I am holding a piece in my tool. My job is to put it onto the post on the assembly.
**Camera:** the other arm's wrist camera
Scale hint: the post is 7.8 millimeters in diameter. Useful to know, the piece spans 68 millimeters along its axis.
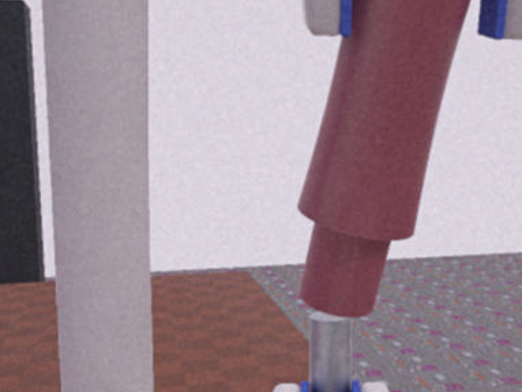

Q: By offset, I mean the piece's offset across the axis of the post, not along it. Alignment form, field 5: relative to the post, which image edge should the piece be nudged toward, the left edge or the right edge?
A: Left edge

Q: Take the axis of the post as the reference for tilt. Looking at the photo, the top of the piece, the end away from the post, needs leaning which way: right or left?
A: left

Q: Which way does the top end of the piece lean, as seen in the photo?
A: Right

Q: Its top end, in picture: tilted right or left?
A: right

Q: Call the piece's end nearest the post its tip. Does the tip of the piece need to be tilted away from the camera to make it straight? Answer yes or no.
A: no

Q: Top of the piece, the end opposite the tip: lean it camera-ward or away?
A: Away

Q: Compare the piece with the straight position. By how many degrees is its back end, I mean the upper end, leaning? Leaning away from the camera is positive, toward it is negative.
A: -11°

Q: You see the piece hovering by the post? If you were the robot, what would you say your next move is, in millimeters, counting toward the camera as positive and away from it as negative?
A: -4.9 mm
